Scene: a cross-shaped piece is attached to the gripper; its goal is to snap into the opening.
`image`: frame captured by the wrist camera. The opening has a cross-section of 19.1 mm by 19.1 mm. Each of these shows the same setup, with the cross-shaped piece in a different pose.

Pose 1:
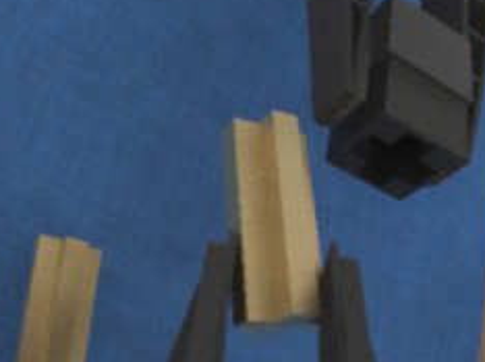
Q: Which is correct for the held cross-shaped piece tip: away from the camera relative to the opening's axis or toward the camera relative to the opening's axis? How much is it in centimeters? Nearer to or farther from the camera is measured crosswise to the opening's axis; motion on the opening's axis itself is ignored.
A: 0.7 cm toward

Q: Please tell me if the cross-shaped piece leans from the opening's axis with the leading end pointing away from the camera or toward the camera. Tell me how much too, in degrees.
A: 10° toward

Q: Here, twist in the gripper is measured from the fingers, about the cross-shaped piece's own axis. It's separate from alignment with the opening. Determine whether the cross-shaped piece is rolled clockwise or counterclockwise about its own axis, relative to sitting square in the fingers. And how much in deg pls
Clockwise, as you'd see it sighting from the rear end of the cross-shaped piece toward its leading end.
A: 24° clockwise
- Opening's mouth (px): (393, 161)
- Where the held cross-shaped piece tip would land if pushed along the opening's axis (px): (267, 119)

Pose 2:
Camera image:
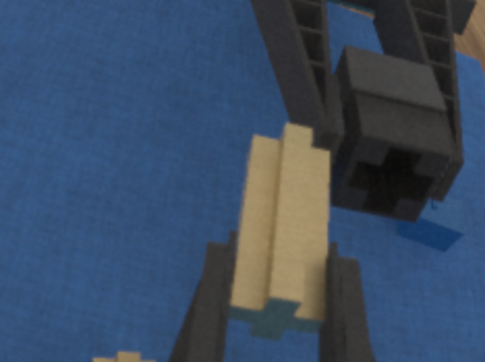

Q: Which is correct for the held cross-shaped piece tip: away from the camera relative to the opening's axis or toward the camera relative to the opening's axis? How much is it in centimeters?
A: 1.3 cm toward

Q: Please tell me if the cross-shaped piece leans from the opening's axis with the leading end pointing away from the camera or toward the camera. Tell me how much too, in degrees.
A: 10° toward

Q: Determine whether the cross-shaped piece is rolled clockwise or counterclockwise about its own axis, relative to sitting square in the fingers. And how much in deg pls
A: 6° clockwise
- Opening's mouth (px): (390, 182)
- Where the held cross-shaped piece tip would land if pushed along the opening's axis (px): (288, 146)

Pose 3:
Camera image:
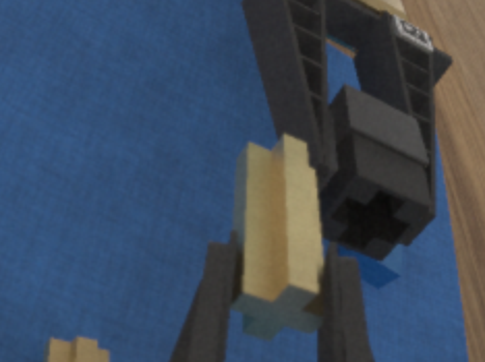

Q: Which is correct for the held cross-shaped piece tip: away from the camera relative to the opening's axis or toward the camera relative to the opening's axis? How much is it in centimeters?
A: 2.2 cm toward

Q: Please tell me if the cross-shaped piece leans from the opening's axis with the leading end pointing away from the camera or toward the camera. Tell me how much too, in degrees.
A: 3° toward

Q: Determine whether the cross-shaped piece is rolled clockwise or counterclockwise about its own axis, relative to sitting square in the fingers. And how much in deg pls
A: 22° clockwise
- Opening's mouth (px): (370, 221)
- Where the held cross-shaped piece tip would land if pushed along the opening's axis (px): (276, 154)

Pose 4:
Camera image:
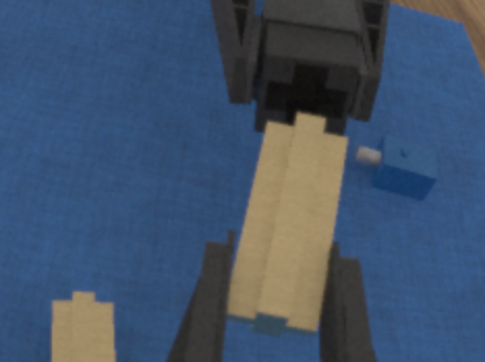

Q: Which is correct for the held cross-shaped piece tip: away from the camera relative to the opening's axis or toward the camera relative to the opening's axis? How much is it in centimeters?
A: 0.3 cm toward

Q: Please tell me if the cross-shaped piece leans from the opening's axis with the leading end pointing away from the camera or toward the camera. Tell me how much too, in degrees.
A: 24° toward

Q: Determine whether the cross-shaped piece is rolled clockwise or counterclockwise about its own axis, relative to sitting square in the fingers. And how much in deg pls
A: 1° counterclockwise
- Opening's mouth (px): (305, 100)
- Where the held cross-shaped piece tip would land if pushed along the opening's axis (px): (304, 89)

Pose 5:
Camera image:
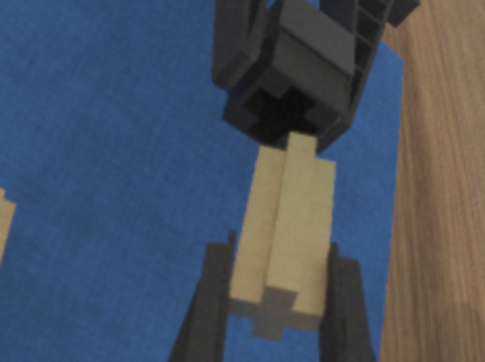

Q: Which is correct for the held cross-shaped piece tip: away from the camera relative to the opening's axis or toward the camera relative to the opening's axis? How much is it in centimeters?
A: 0.4 cm toward

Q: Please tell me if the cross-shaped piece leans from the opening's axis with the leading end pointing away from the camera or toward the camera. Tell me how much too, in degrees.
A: 0°

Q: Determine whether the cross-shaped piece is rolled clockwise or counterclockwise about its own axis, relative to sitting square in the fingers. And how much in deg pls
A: 3° clockwise
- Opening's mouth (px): (281, 117)
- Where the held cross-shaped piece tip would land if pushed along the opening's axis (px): (303, 108)

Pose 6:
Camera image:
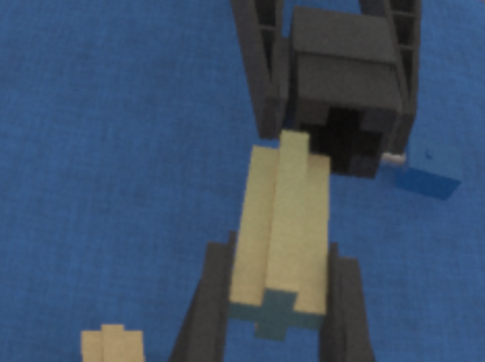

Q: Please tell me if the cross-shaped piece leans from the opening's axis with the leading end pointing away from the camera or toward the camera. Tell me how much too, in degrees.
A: 0°

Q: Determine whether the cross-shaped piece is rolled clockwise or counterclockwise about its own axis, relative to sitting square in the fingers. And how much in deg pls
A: 0°
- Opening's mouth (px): (339, 140)
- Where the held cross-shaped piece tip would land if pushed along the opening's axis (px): (289, 140)

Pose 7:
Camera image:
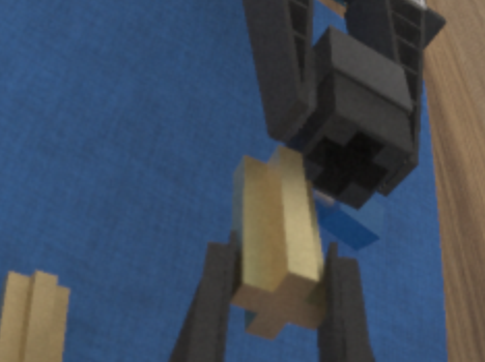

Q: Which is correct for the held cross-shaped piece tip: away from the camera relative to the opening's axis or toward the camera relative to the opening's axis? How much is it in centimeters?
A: 0.2 cm toward

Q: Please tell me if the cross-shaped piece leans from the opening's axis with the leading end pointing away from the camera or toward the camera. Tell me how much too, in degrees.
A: 7° away

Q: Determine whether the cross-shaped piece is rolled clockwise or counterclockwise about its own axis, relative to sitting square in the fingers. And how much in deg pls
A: 19° clockwise
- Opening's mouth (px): (348, 164)
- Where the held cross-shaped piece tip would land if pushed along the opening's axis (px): (274, 157)

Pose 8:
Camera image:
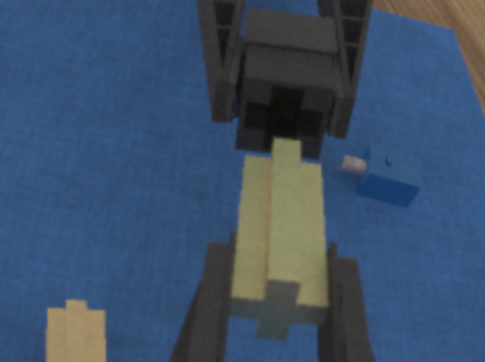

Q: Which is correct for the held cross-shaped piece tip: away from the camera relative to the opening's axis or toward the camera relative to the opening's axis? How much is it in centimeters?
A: 0.0 cm

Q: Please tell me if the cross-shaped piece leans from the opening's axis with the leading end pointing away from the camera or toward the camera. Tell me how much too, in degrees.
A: 0°

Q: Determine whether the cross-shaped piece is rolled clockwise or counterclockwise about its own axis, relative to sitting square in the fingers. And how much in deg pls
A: 0°
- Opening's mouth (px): (283, 120)
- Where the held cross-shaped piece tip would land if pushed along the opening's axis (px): (283, 120)
